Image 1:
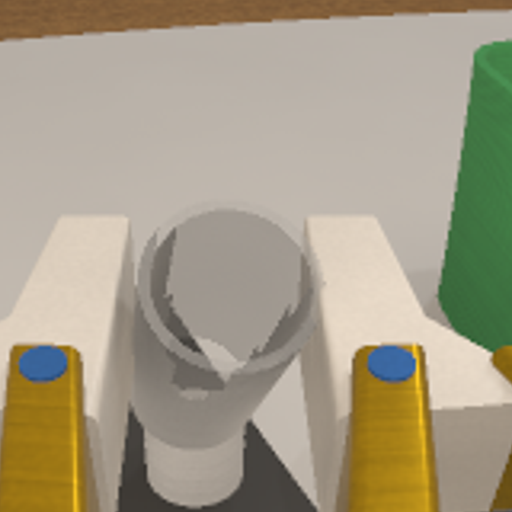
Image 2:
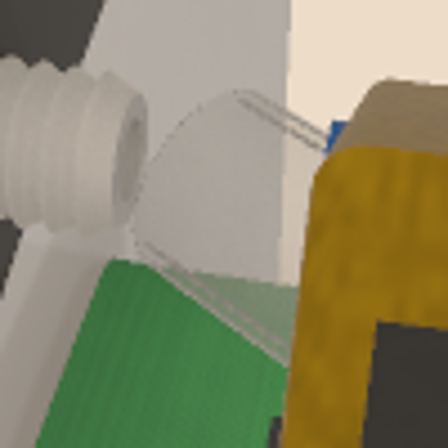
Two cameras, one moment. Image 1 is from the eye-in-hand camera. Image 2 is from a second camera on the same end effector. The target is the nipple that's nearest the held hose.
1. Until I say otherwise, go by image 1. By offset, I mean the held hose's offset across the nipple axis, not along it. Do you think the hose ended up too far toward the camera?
Yes
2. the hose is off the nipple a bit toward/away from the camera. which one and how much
toward, 1.7 mm
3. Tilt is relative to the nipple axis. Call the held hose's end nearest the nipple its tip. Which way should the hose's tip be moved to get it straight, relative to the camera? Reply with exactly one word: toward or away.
toward
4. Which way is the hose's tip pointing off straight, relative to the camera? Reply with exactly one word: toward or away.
away
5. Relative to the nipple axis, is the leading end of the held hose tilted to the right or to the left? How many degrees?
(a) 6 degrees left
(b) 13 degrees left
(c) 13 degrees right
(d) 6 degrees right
a
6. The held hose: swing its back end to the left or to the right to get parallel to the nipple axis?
Left
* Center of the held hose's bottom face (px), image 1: (192, 388)
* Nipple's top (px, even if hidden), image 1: (193, 416)
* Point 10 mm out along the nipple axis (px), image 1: (192, 373)
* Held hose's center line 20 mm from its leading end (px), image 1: (206, 353)
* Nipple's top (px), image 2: (131, 159)
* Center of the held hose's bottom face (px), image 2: (206, 180)
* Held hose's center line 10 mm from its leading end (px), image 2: (281, 231)
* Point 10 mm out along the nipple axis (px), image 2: (227, 174)
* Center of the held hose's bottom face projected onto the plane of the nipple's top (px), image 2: (126, 168)
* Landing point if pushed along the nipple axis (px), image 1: (193, 423)
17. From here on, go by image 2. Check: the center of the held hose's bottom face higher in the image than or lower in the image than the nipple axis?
Lower
